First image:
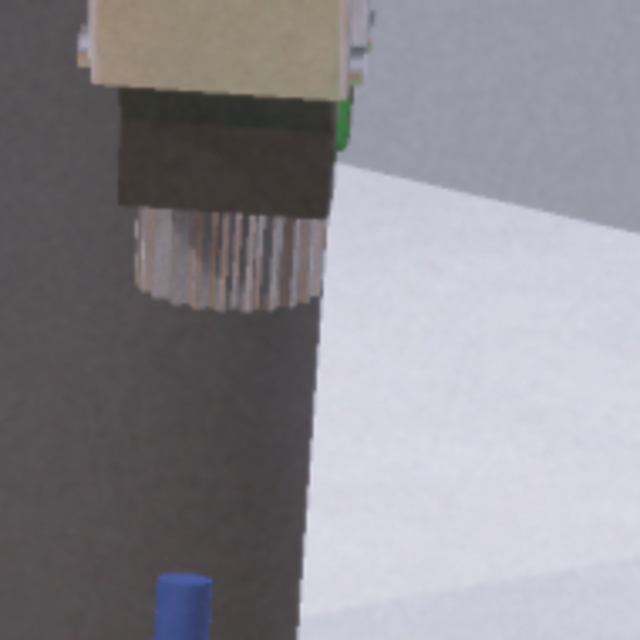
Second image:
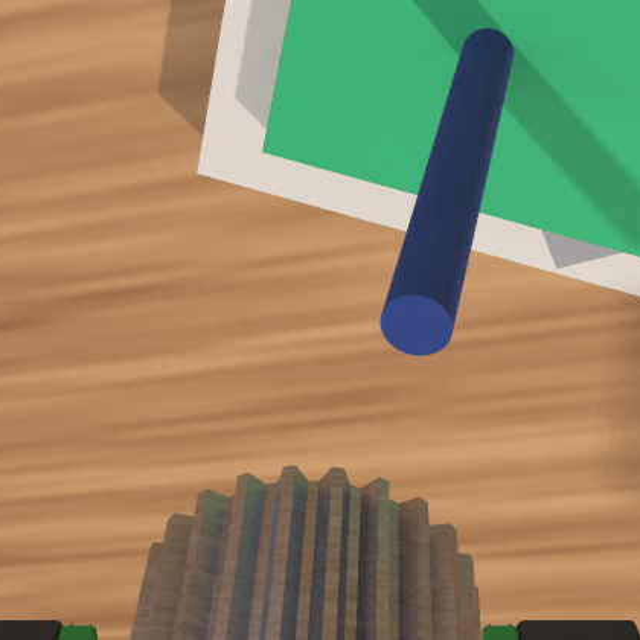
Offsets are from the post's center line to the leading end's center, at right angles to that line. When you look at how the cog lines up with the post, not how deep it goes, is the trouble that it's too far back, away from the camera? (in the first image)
Yes
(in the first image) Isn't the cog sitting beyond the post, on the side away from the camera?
Yes
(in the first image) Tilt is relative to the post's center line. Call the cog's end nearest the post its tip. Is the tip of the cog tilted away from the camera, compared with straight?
Yes
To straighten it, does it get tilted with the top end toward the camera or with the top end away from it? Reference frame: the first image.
Top away
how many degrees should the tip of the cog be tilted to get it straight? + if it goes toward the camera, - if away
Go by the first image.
+9°
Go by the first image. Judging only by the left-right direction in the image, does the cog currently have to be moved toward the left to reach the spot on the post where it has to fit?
Yes
